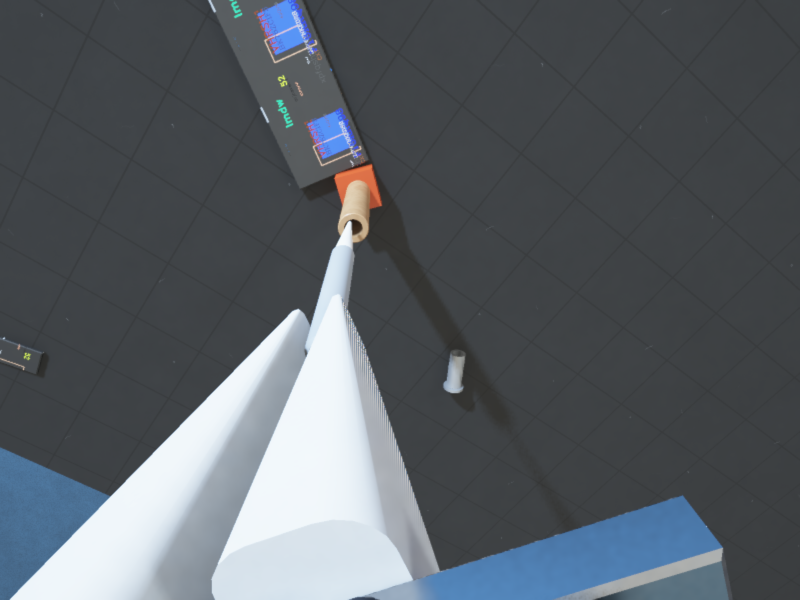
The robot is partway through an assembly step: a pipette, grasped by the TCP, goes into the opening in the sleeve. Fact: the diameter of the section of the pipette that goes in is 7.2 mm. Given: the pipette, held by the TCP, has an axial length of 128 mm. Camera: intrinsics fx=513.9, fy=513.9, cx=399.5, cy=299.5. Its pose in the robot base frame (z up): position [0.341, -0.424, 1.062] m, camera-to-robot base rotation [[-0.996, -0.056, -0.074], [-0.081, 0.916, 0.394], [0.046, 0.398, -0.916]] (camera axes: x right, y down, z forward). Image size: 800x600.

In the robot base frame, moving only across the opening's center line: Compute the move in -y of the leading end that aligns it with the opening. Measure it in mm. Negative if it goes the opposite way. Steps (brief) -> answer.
Move right ≈ 2.0 mm, along [-0.99, 0.10, 0.00]
Move away from the camera ≈ 2.8 mm, along [0.10, 0.99, 0.00]
y: 2.0 × 0.1 + 2.8 × 0.99 = 3.0 mm
Final answer: -3.0
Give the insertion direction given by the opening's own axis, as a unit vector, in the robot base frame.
[0.00, 0.00, -1.00]
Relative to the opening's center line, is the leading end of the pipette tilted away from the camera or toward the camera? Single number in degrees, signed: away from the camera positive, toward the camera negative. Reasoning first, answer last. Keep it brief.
Leading end at (349, 223)
50 mm back along its center line: (343, 254)
If it were straight, that would be at (343, 258)
The difference has a component of 4.2 px toward the camera
At about 2.59 px/mm, that's 4.2 / 2.59 = 1.6 mm
Its tail end leans asin(1.6 / 50) = 2° that way, so its leading end points away from the camera
Final answer: 2
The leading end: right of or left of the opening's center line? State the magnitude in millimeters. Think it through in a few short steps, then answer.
Leading end at (349, 223), opening at (353, 228)
Gap along the axis ≈ 2.4 mm
Pushed straight in, it lands at (349, 221)
Its miss has a component of 4.4 px left
Scale that way ≈ 2.18 px/mm
Offset = 4.4 / 2.18 = 2.0 mm
Final answer: left, 2.0 mm
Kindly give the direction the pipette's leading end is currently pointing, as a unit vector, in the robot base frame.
[-0.01, 0.03, -1.00]
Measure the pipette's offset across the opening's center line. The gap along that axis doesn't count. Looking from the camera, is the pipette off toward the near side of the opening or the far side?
Near side
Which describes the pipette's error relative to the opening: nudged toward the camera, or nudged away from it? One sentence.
It's nudged toward the camera.
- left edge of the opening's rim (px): (344, 226)
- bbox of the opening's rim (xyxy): [344, 219, 362, 237]
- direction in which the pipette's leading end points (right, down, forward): [-0.04, -0.37, 0.93]
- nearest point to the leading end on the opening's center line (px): (353, 229)
